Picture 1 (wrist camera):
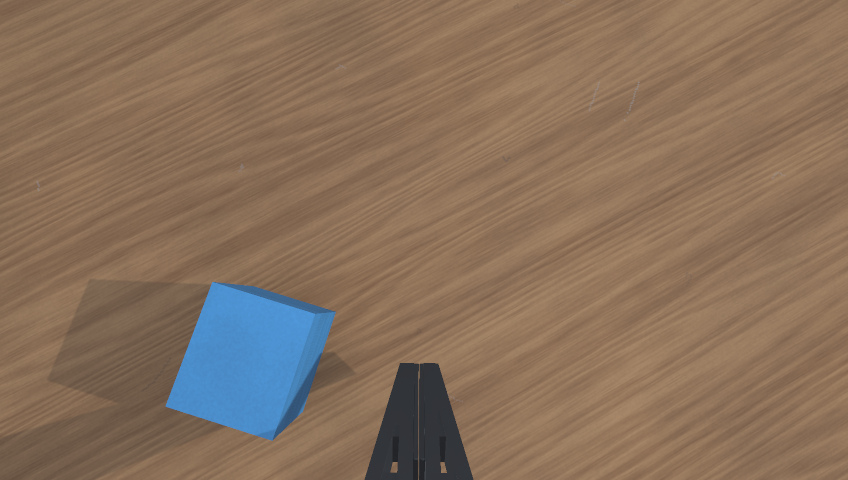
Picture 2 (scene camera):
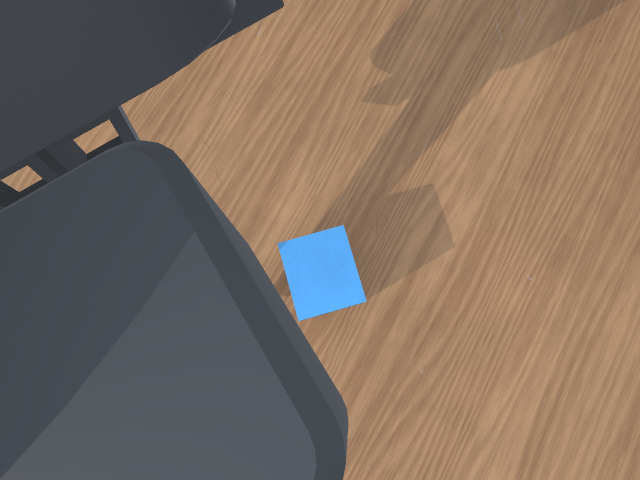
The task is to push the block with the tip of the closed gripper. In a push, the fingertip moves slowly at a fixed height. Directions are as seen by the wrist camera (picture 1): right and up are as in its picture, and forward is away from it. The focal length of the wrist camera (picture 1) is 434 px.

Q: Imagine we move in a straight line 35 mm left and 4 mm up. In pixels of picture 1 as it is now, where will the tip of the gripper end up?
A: (292, 358)

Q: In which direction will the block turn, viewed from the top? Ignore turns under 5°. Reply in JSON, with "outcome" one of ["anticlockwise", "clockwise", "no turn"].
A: {"outcome": "no turn"}

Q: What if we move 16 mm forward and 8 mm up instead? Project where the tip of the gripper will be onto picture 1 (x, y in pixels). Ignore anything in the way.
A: (419, 332)

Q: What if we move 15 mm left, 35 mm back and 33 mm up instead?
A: (340, 258)

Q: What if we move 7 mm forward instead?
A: (419, 366)
